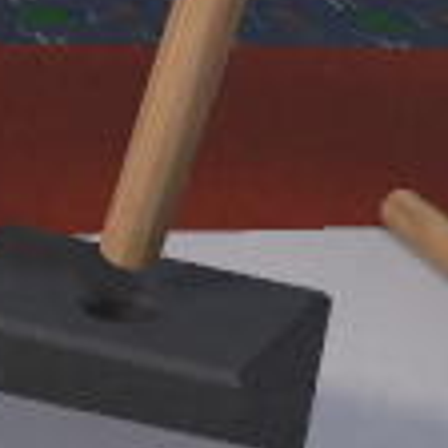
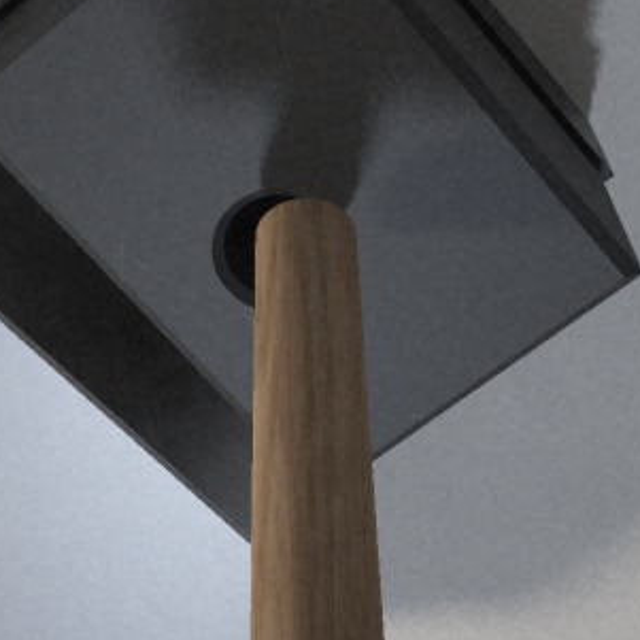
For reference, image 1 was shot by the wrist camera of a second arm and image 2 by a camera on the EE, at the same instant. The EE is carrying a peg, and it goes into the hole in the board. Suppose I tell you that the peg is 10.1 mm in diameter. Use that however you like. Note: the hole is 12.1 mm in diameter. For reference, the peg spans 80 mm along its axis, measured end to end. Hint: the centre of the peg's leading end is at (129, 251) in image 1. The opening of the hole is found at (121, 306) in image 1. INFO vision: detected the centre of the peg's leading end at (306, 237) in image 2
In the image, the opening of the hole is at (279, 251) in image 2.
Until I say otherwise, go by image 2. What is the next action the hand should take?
Swing the peg's back end 3 degrees left and 16 degrees closer to the camera, pivoting on its tip. Move the peg 2.6 mm left and 5.0 mm farther from the camera. Then guide it straight in.
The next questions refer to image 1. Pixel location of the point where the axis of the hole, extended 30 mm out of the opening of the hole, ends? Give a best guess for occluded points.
(145, 116)
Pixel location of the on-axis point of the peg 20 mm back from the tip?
(164, 140)
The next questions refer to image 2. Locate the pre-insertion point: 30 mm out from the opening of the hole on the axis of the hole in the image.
(268, 396)
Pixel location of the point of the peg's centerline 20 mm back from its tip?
(310, 382)
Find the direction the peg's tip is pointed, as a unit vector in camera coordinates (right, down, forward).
[0.01, -0.58, 0.82]
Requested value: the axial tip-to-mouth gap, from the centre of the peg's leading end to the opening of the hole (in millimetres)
7.1
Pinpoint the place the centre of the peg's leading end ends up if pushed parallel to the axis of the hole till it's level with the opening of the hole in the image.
(307, 209)
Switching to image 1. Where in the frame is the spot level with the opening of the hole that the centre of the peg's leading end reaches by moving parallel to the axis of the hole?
(123, 294)
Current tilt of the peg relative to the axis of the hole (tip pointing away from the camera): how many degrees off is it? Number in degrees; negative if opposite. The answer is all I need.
+13
